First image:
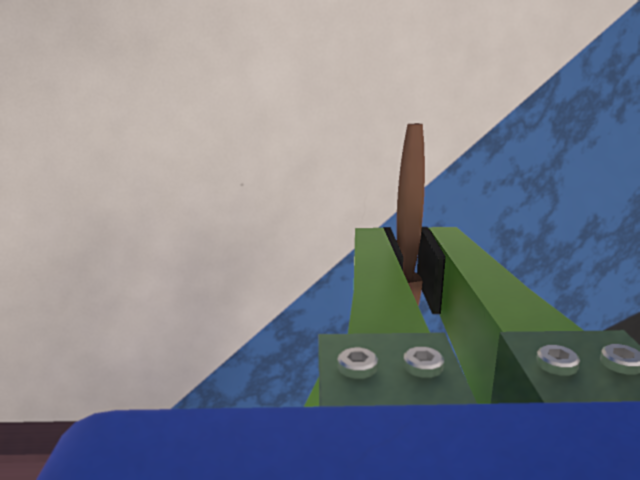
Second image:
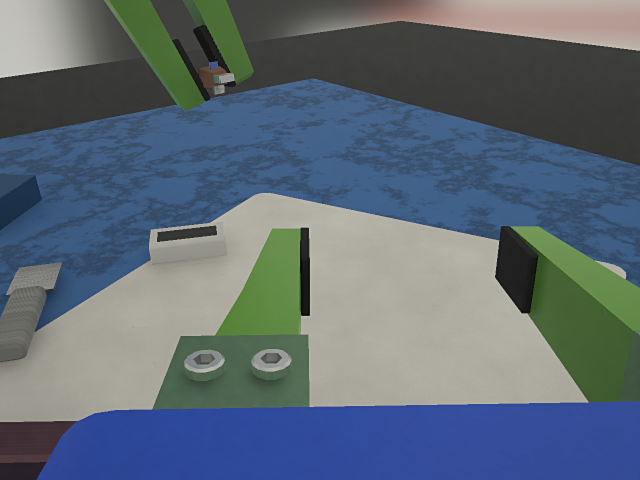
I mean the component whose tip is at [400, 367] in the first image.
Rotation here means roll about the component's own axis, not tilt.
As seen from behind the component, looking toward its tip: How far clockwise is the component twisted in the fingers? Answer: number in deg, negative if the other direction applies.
-17
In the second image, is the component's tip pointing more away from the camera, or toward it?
toward
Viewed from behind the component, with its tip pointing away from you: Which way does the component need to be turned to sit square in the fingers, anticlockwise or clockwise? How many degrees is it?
17 degrees clockwise
